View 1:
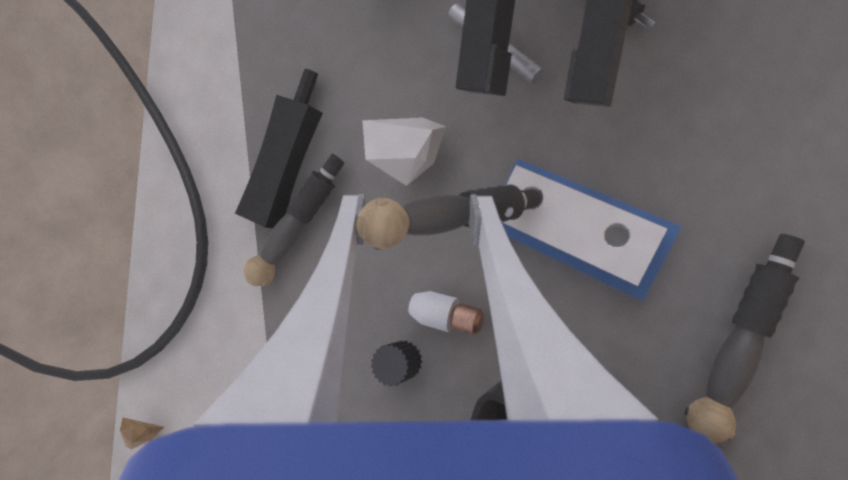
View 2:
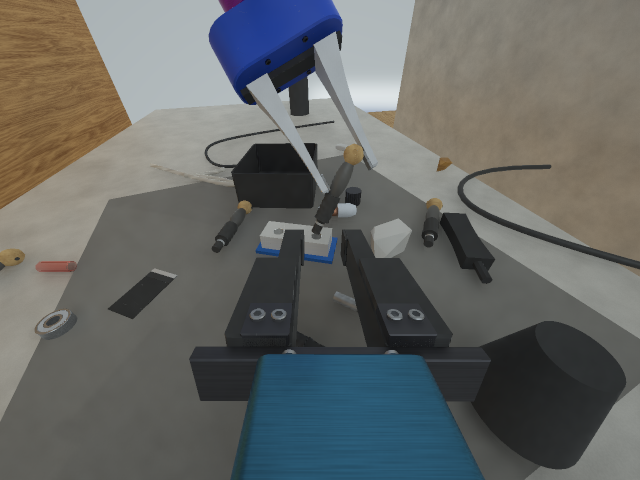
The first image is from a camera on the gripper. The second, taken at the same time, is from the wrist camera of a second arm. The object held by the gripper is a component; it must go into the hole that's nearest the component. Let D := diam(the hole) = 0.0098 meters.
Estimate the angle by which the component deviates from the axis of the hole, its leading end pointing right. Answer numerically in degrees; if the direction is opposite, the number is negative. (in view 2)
-26
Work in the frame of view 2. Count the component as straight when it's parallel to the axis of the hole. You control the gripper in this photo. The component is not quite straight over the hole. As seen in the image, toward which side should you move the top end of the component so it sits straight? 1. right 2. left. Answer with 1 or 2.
2
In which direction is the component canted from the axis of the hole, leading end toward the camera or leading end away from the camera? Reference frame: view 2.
Toward
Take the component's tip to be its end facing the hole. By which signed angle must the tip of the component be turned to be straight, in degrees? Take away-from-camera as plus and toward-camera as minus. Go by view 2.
+21°
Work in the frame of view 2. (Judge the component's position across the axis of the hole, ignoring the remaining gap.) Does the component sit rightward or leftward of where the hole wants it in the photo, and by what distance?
Leftward, 1 mm
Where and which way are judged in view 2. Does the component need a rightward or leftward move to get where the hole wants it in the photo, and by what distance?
Rightward, 1 mm
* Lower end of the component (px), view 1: [532, 198]
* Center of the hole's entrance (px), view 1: [531, 197]
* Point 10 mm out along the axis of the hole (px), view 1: [527, 194]
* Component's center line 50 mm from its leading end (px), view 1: [446, 213]
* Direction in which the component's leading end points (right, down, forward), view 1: [0.78, -0.16, 0.61]
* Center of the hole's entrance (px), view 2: [316, 236]
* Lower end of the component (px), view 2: [315, 232]
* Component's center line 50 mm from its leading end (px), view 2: [338, 184]
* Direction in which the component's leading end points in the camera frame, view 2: [-0.42, 0.87, 0.27]
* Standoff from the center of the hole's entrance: 4 mm
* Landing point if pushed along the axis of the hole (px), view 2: [315, 235]
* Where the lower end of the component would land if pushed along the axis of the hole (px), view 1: [534, 199]
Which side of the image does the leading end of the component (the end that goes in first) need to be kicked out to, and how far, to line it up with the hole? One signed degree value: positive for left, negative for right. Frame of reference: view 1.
31°
